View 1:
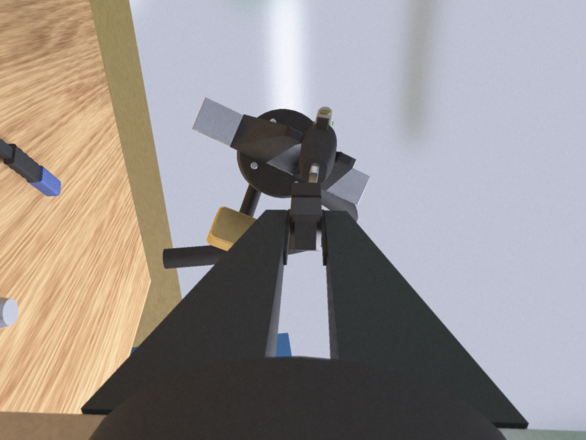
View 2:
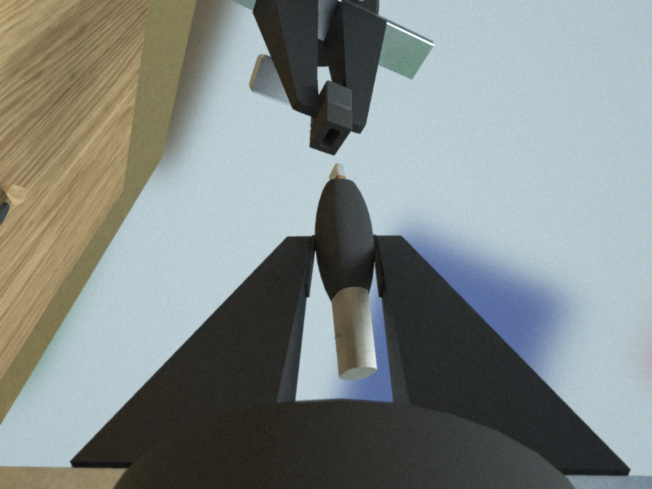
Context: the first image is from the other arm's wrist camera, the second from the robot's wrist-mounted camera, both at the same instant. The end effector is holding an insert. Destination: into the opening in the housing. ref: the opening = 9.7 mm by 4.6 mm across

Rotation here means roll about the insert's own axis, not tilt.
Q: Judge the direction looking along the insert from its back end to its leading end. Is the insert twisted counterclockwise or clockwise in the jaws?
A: Clockwise

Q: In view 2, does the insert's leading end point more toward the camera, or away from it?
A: Away

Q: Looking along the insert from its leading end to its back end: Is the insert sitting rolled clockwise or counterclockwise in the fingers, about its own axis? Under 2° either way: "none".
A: Counterclockwise
